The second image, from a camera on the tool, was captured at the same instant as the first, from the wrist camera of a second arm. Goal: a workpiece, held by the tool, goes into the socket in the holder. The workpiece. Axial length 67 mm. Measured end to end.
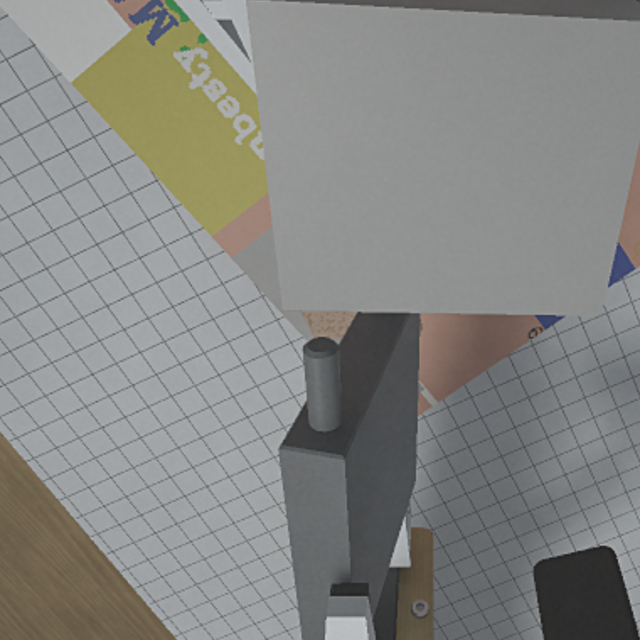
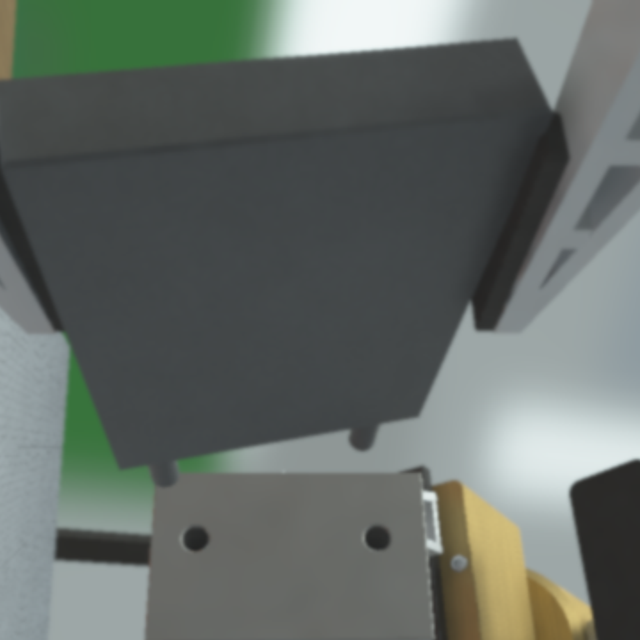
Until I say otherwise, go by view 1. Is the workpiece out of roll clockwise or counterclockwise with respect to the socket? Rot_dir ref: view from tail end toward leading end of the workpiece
counterclockwise
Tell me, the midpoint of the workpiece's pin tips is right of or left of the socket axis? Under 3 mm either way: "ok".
left
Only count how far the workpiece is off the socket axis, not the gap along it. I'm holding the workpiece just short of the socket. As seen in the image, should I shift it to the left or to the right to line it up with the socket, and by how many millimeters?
To the right, 8.6 mm
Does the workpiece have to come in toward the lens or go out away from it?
in
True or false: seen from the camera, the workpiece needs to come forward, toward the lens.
True
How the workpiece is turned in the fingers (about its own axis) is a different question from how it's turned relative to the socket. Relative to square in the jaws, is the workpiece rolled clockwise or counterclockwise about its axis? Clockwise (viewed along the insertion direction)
counterclockwise
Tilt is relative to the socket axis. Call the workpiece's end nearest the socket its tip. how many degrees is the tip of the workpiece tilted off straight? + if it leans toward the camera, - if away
-3°
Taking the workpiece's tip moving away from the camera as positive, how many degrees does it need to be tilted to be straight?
-3°
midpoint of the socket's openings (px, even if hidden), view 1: [418, 200]
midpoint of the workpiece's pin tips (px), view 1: [359, 281]
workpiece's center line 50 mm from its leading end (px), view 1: [366, 504]
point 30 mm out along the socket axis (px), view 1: [415, 367]
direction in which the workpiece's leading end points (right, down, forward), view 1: [0.06, -0.85, -0.53]
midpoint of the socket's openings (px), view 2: [286, 538]
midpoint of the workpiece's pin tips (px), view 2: [265, 458]
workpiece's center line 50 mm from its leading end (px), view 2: [276, 244]
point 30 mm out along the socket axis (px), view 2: [287, 468]
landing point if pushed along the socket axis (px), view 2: [268, 495]
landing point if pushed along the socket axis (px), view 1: [356, 186]
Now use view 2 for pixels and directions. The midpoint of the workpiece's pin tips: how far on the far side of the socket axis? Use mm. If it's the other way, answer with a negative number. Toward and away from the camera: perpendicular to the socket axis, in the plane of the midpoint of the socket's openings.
8.9
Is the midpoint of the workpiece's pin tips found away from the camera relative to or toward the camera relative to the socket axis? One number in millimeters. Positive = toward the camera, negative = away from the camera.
-8.9
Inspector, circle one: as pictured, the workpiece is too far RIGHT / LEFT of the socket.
Left
